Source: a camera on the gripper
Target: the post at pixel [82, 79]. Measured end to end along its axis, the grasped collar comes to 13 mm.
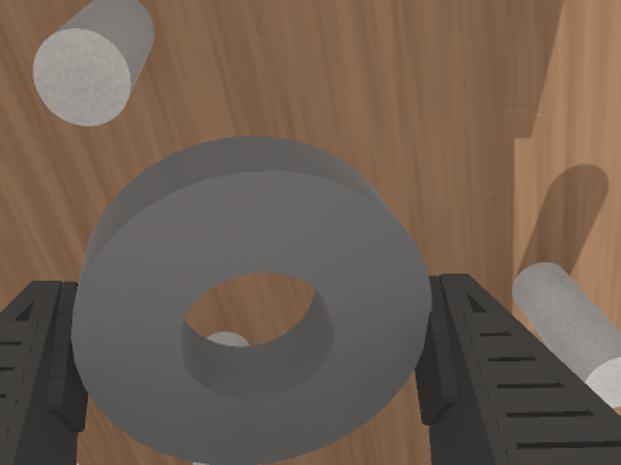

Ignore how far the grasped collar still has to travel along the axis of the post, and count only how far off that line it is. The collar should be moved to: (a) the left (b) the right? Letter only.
a
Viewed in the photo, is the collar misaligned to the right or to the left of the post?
Right
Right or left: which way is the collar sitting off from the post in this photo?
right
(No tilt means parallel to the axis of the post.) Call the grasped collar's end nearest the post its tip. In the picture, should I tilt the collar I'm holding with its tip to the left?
No
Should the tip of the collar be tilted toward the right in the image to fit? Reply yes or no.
yes
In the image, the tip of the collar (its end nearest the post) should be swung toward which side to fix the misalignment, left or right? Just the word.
right
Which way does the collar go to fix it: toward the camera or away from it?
Toward the camera, 26.6 mm.
